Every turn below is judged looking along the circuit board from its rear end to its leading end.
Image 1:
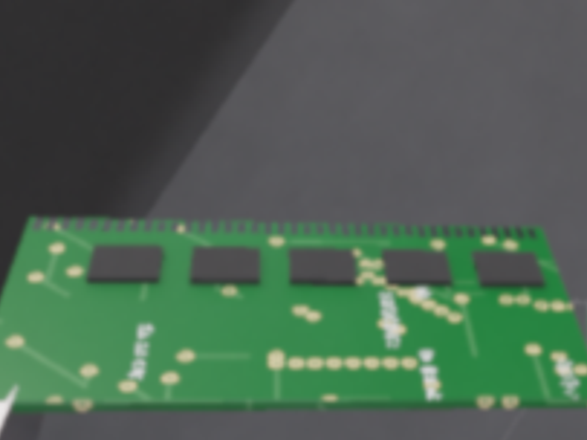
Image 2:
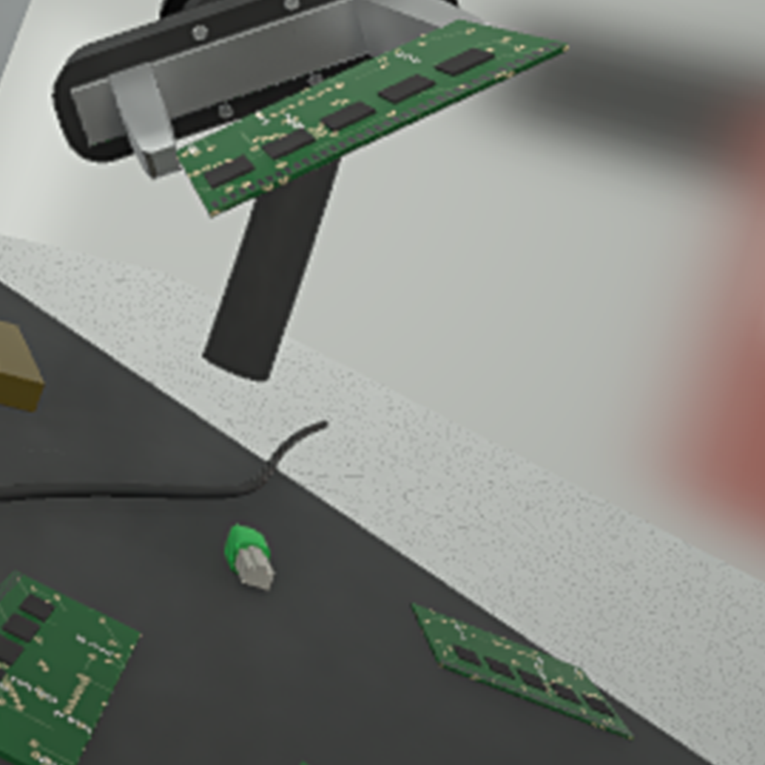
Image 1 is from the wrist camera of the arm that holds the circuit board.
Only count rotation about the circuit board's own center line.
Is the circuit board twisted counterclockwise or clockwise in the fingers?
Clockwise
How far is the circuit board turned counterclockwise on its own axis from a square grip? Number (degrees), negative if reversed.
-5
